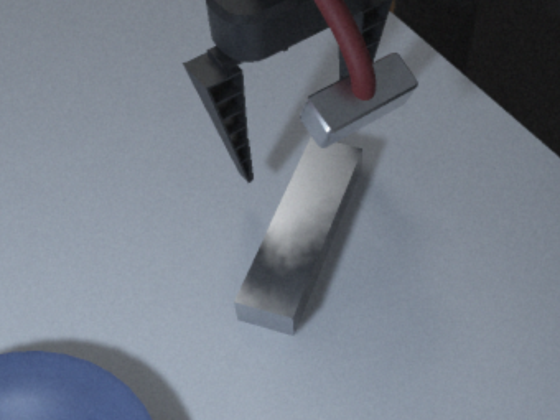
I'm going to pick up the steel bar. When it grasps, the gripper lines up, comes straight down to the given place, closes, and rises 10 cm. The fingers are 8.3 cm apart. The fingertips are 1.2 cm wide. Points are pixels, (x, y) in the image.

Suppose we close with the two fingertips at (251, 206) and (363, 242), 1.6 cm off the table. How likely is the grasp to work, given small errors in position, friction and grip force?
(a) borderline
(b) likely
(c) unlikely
b
